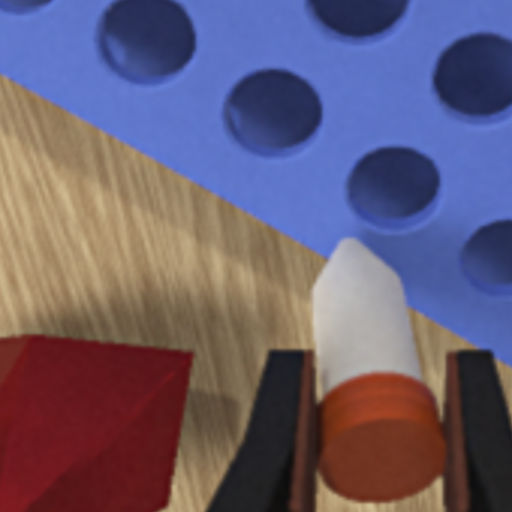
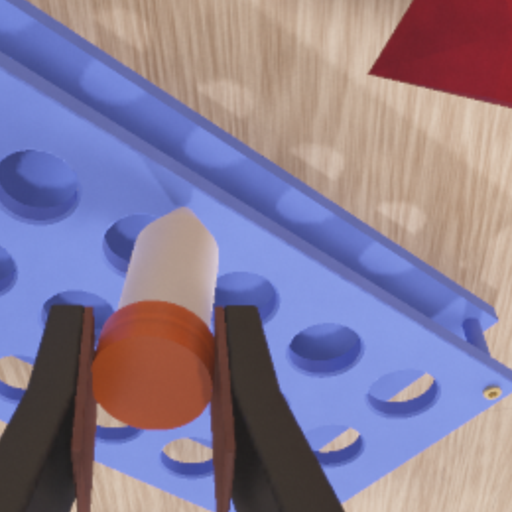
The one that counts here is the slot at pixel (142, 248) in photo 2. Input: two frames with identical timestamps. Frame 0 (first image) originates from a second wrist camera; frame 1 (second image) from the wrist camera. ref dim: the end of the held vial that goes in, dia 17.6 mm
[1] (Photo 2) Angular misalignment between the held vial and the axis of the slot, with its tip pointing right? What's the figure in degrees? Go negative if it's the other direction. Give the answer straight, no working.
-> 6

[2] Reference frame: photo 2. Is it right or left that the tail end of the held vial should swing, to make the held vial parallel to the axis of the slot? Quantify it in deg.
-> 6° right

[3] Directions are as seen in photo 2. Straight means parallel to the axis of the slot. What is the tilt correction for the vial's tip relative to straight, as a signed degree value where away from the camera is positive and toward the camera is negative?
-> -7°

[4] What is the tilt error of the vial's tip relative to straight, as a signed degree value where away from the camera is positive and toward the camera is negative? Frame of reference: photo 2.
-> +7°

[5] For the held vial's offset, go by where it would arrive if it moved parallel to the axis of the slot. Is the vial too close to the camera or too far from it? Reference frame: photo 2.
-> Too close

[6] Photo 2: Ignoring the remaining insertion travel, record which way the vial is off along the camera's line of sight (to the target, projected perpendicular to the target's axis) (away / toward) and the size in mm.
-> Toward, 11.5 mm

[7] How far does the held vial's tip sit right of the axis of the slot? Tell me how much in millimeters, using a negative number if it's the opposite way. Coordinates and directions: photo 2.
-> 9.1

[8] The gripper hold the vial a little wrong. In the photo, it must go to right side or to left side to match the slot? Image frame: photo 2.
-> Left side
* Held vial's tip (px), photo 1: (349, 245)
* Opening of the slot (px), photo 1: (395, 190)
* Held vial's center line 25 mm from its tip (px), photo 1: (362, 327)
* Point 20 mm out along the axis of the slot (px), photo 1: (398, 240)
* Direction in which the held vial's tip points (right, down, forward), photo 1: [-0.13, -0.72, 0.68]
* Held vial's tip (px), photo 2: (184, 215)
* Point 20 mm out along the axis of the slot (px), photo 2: (139, 308)
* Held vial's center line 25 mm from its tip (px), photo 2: (171, 278)
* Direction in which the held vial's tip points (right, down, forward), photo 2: [0.12, -0.62, 0.78]
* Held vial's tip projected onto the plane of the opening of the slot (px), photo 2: (184, 209)
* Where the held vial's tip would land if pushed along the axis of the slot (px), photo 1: (349, 240)

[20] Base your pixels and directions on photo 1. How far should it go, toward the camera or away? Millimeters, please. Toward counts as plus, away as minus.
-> +11.2 mm

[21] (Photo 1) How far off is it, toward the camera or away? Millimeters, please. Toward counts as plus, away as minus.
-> -11.2 mm
